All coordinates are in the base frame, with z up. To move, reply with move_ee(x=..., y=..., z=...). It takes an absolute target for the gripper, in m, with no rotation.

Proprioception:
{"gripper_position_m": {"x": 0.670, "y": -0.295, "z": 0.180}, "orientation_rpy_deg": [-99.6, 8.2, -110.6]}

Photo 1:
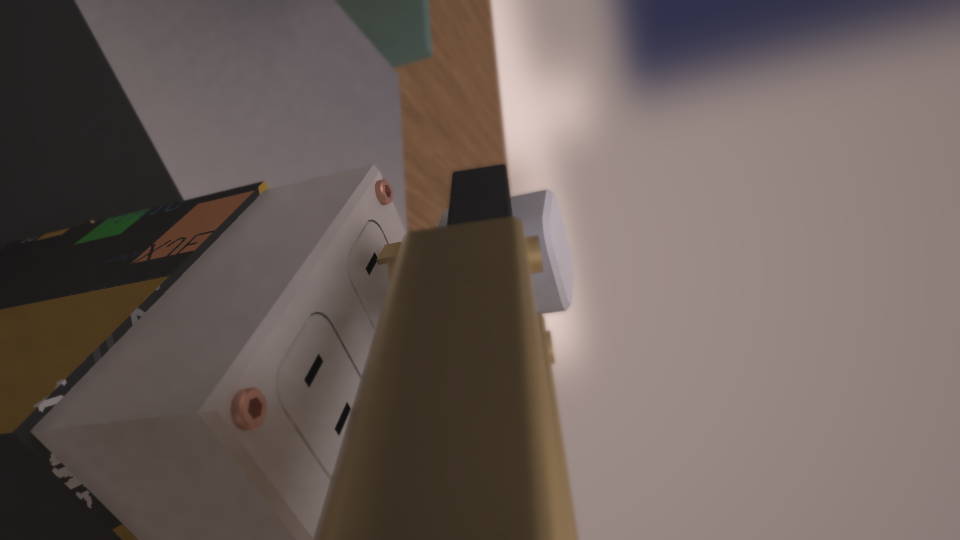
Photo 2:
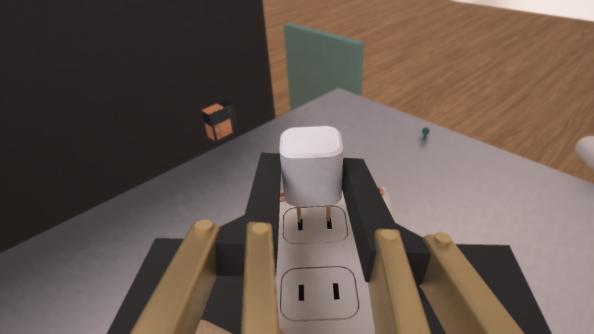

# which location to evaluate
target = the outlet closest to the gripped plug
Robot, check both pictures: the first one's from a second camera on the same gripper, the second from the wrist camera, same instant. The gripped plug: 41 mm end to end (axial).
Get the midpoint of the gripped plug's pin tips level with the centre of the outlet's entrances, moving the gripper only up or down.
move_ee(x=0.670, y=-0.295, z=0.179)
